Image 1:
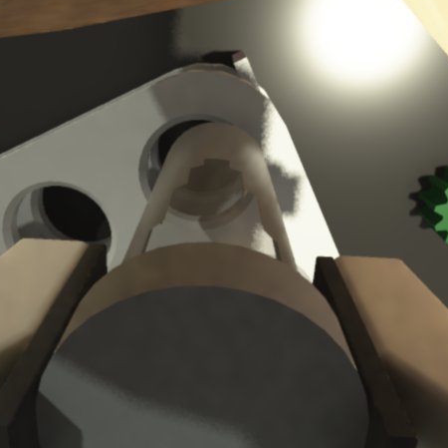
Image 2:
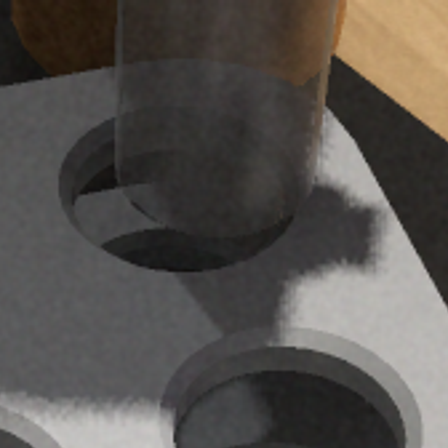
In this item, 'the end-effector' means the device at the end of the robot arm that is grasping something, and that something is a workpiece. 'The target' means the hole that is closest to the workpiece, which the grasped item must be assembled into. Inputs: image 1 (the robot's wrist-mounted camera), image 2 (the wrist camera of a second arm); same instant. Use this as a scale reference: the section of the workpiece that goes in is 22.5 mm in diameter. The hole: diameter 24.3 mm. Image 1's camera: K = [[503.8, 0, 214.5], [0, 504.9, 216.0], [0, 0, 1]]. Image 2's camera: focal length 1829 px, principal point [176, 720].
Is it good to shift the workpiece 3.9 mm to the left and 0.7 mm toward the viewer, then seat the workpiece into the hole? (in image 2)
Yes. It's already straight, so go ahead.
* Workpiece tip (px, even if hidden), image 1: [215, 171]
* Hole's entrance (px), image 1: [198, 174]
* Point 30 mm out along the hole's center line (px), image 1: [190, 223]
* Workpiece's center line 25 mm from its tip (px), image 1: [213, 211]
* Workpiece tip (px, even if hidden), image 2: [214, 174]
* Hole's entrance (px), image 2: [178, 186]
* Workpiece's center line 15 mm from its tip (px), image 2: [222, 62]
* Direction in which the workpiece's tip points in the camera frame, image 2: [-0.04, 0.54, 0.84]
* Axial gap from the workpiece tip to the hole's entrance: 1.4 mm
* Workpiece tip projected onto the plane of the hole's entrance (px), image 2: [213, 184]
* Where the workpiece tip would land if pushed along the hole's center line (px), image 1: [215, 170]
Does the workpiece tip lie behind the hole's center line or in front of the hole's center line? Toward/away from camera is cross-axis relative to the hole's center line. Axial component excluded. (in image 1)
In front
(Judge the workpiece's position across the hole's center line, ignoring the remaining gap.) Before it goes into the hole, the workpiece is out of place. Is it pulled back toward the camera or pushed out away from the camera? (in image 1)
Pulled back
